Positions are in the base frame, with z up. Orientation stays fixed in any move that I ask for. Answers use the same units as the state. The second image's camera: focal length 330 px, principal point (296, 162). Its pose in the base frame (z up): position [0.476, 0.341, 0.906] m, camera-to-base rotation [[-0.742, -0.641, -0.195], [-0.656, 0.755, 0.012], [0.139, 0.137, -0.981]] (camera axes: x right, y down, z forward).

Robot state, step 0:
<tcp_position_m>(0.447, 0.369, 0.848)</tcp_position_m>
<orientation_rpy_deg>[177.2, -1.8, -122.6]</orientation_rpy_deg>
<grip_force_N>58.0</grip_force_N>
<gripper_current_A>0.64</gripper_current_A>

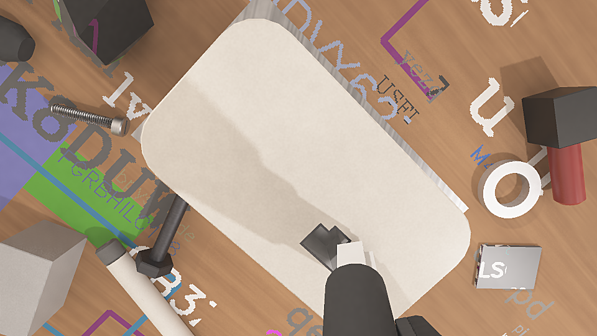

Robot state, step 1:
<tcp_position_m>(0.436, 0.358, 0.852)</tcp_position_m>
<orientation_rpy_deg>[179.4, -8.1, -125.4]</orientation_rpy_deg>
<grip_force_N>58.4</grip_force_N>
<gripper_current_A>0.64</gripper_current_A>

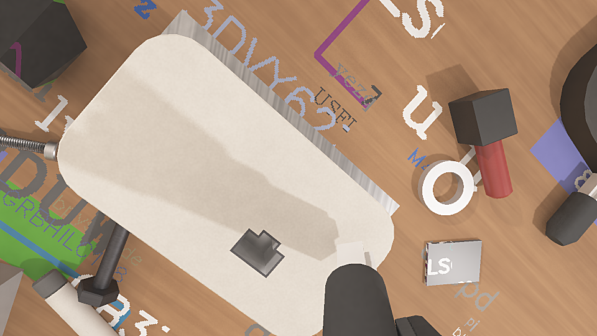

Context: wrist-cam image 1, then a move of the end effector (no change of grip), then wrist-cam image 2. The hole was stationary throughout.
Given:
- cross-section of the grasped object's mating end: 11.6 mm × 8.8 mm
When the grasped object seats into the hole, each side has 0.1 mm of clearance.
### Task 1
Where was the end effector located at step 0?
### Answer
(0.447, 0.369, 0.848)
